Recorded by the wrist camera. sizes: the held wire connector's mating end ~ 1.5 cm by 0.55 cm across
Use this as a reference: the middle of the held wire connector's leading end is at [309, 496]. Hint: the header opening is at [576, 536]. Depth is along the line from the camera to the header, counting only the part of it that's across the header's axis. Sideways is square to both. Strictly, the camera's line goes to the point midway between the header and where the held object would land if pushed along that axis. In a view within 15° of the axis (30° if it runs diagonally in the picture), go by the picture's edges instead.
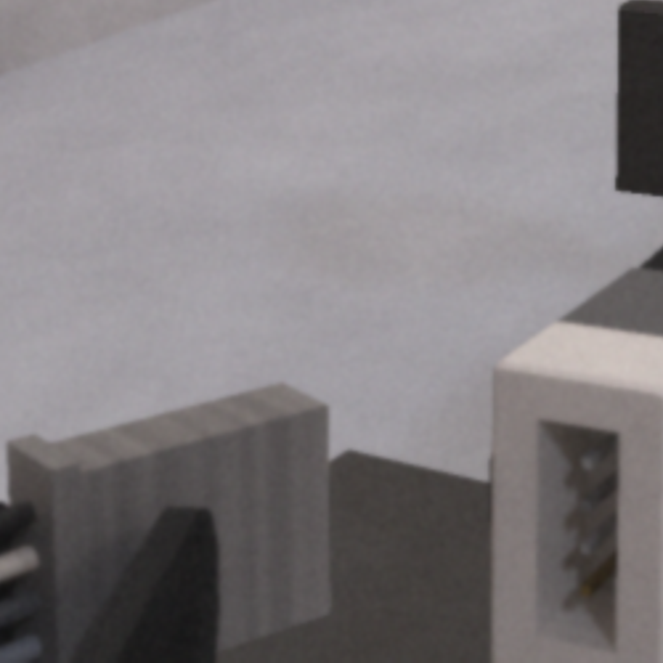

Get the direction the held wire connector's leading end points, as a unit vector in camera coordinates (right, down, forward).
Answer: [0.76, -0.12, 0.63]
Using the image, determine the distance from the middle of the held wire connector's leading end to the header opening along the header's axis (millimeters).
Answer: 1.3 mm
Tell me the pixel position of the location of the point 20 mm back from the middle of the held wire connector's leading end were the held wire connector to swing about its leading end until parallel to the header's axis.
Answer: [144, 613]
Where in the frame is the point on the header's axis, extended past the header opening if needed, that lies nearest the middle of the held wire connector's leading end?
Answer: [568, 543]
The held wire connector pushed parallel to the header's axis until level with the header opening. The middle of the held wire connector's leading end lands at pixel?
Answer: [318, 489]
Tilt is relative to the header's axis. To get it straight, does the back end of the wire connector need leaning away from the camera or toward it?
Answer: Toward the camera
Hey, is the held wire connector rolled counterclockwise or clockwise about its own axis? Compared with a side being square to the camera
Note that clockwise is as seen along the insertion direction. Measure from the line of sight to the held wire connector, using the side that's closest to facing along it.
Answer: Clockwise
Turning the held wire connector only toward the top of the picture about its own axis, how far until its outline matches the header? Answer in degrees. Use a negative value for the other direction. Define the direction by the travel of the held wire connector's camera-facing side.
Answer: 0
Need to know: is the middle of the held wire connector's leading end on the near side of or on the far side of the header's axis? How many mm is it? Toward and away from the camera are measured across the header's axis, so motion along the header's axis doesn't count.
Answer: Far side, 14.2 mm
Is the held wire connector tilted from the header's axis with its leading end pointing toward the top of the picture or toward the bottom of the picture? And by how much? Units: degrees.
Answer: Down, 17°
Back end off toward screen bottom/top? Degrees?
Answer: Toward screen top, 17°
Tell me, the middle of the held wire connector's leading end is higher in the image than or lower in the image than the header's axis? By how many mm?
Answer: Higher, 13.2 mm
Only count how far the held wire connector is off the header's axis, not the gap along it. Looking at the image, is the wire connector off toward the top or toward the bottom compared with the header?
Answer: It's off toward the top of the image.
